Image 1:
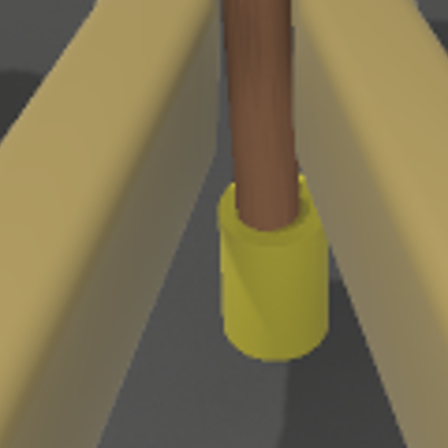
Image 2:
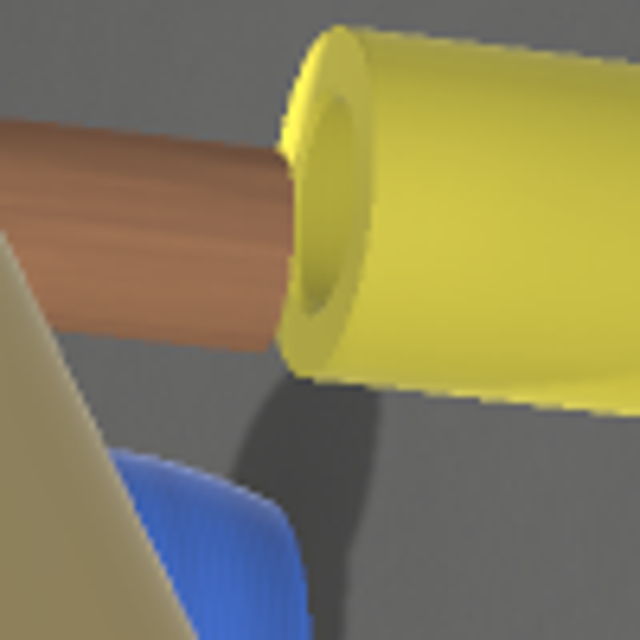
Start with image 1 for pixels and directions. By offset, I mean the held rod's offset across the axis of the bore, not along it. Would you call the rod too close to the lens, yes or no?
Yes
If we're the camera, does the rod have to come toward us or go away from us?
away from us
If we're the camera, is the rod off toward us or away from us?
toward us
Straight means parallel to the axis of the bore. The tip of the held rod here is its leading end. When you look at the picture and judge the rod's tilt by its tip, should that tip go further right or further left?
The tip should go further left.
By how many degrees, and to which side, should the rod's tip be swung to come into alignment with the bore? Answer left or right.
2 degrees, left
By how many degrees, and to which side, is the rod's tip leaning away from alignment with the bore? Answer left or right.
2 degrees, right
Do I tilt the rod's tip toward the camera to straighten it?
No.
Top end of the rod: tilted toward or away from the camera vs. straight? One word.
away
